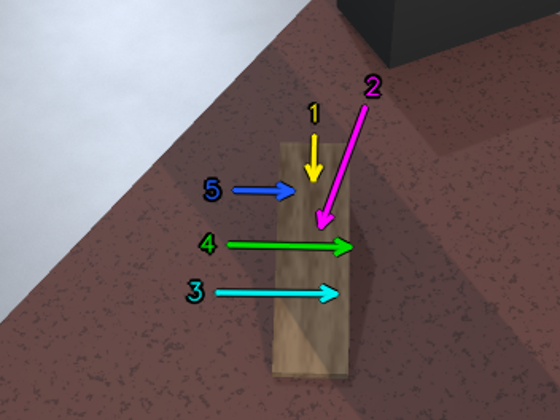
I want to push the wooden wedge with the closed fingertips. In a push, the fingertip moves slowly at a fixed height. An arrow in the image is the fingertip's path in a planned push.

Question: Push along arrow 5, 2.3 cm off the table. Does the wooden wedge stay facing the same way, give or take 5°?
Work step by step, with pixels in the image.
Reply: The push goes from (234, 190) to (291, 191).
In the image, it goes mostly right.
The center of mass is at (312, 238). Projected to the push's height, it's at (313, 218).
The push's line passes above the center of mass.
Pushing right, above the center of mass, turns it clockwise.
Answer: No.
